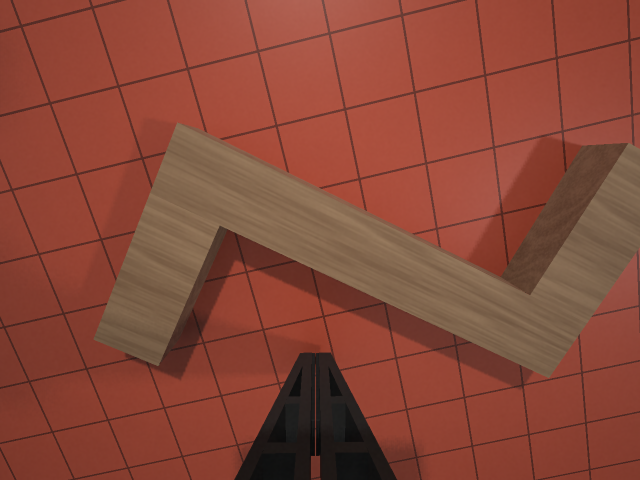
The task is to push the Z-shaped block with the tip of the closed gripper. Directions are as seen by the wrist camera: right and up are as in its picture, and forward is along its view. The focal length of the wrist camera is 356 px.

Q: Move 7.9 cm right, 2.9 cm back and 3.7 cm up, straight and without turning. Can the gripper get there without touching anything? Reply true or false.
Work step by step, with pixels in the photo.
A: Path of the gripper's tip: [315, 366] to [596, 268]
Height above the table: 0.4 cm to 2.5 cm
After 3.5 cm, a finger hits the Z-shaped block at [434, 324].
Answer: false

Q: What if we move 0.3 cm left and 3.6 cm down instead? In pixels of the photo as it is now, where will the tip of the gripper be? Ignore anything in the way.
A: [306, 466]
